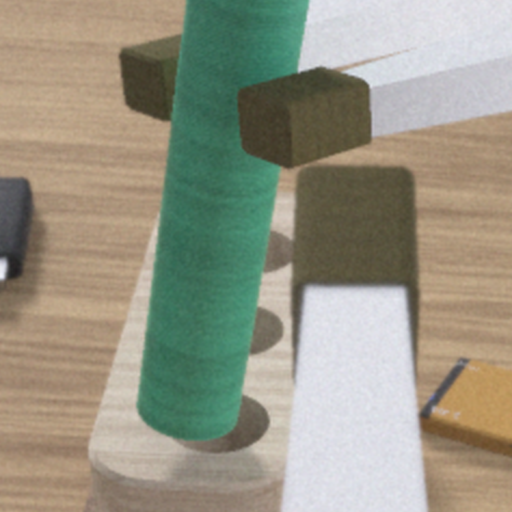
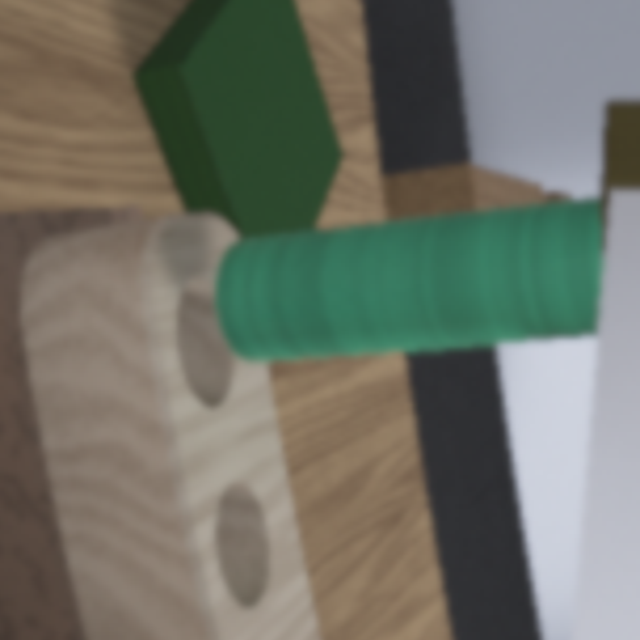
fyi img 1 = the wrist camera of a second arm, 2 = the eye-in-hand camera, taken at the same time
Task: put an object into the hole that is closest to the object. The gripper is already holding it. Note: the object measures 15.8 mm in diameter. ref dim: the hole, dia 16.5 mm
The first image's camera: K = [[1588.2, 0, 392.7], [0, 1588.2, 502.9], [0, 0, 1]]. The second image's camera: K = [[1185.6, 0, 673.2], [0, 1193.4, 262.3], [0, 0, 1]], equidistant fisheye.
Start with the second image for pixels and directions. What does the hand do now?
Swing the object's tail end 2° toward the top of the picture and 9° further from the camera, pivoting on its leading end. Shift the object 4.5 mm toward the bottom of the picture and 3.8 mm nearer to the camera. Then push it straight in.
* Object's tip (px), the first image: [187, 410]
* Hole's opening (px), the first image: [217, 421]
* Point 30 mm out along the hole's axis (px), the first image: [210, 258]
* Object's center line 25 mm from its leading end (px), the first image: [207, 271]
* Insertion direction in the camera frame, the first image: [-0.03, 0.77, 0.64]
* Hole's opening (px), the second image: [206, 342]
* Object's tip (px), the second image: [249, 300]
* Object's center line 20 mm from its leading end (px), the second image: [386, 287]
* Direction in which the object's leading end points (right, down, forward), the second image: [-0.97, 0.09, 0.22]
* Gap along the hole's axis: 5.2 mm
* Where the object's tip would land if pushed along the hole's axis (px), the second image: [213, 305]
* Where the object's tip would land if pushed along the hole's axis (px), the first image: [189, 436]

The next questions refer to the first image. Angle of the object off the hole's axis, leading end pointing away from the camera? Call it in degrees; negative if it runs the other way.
0
